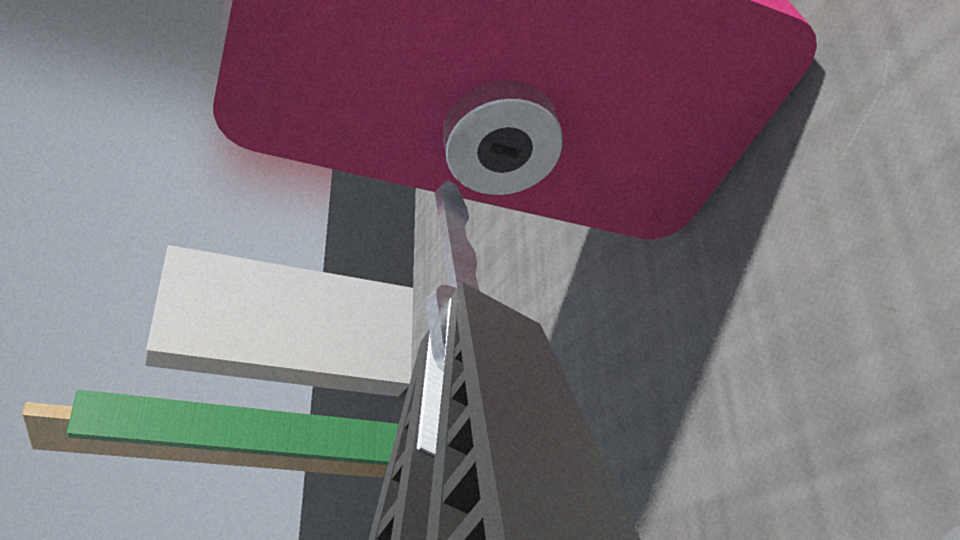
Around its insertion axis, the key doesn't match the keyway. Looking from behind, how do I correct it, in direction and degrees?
Counter-clockwise by 14°
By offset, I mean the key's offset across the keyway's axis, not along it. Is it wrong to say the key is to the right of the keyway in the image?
Yes
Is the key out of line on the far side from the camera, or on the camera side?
On the far side from the camera, 1.2 mm.
